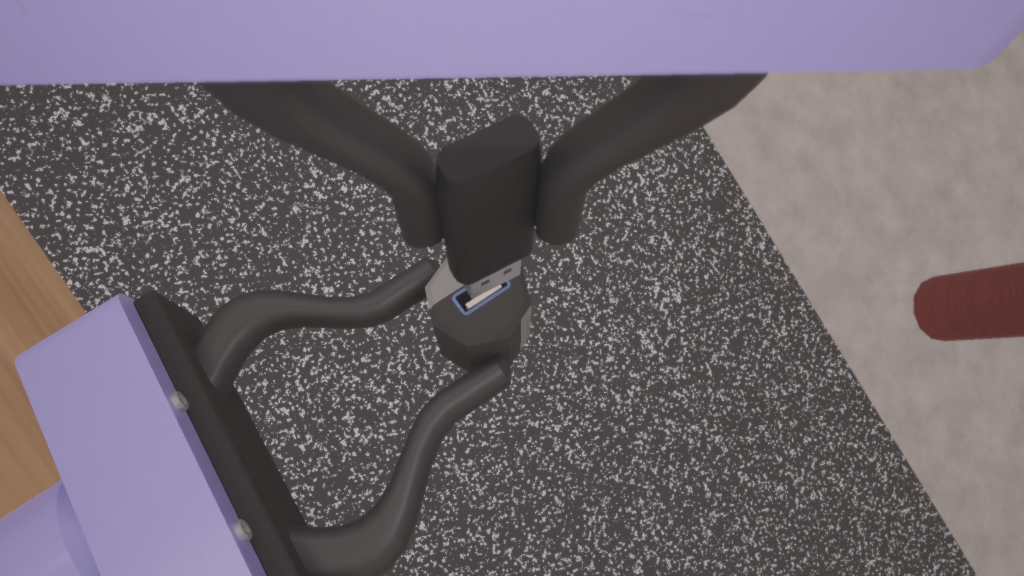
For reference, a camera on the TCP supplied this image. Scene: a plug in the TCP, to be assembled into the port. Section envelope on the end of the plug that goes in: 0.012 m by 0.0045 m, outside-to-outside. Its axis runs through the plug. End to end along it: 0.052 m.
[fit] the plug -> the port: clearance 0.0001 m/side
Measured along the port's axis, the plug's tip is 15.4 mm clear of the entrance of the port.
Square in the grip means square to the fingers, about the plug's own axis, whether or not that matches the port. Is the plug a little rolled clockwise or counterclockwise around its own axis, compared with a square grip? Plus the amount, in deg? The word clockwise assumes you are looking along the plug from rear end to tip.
counterclockwise, 28°

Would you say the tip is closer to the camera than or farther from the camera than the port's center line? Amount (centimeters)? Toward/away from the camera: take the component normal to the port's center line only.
closer, 0.39 cm

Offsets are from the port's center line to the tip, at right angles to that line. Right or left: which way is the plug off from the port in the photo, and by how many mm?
Right, 2.5 mm

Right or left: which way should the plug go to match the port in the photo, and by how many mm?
Left, 2.5 mm

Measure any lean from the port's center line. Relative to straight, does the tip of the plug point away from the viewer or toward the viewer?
away

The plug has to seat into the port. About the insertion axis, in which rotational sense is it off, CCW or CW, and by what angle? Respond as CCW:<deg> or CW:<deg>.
CW:6

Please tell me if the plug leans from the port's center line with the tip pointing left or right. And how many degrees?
left, 1°
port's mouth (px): [481, 291]
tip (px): [491, 278]
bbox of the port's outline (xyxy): [454, 270, 508, 312]
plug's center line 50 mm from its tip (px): [488, 154]
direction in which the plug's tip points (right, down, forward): [-0.02, 0.37, 0.93]
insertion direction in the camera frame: [0.00, 0.40, 0.92]
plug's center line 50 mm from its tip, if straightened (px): [481, 145]
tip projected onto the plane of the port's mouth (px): [493, 305]
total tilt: 2°
